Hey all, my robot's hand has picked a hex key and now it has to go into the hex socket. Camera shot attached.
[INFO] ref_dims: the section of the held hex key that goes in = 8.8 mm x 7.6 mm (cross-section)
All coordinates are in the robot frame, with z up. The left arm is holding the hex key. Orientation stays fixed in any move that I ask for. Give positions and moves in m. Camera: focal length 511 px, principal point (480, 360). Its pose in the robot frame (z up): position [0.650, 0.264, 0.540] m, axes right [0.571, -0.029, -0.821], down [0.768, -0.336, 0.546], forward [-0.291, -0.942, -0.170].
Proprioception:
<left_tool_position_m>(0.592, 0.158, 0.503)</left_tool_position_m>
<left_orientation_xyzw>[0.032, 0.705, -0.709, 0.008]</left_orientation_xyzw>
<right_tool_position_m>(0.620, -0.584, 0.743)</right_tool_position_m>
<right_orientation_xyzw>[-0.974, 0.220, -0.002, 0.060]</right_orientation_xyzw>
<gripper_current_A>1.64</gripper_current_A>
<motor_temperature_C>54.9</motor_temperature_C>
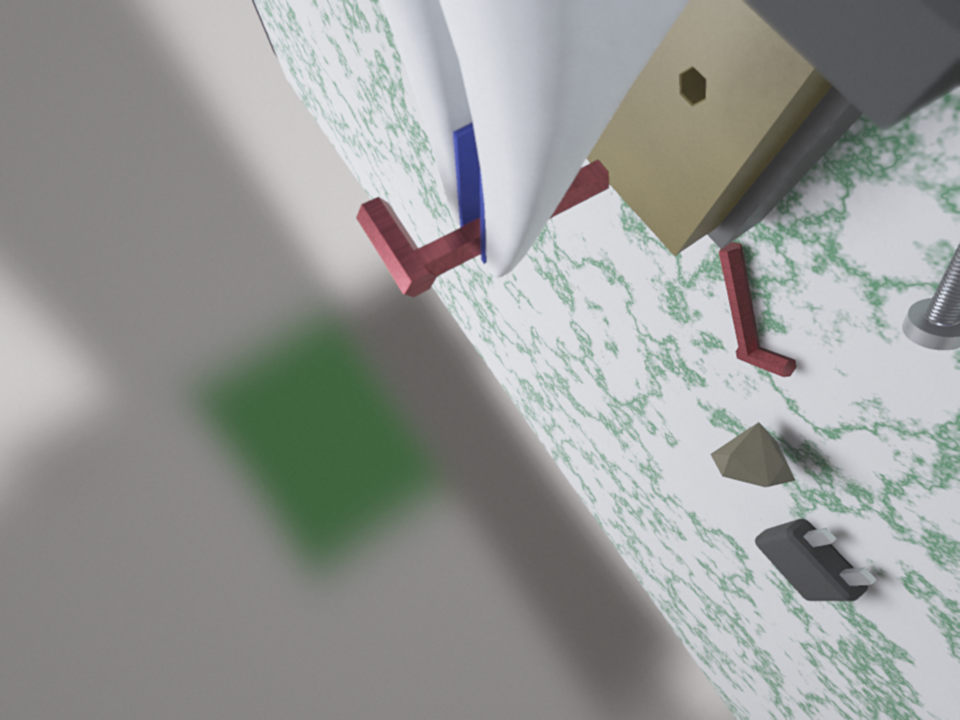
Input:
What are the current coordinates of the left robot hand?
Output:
(0.592, 0.158, 0.503)

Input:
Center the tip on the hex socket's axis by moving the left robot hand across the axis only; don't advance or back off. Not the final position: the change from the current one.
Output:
(-0.004, 0.006, 0.000)
